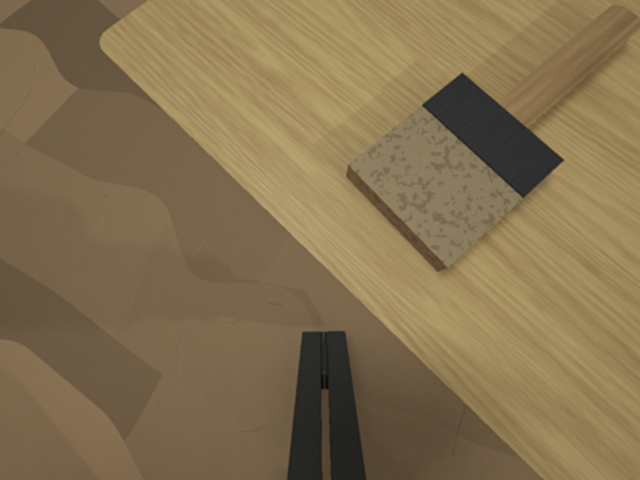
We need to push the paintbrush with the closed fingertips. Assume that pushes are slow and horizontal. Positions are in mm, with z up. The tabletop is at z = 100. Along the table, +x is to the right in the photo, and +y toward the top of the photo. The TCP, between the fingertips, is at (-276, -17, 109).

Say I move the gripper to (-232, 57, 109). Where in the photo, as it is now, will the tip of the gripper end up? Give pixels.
(420, 164)

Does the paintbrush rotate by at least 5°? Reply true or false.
true
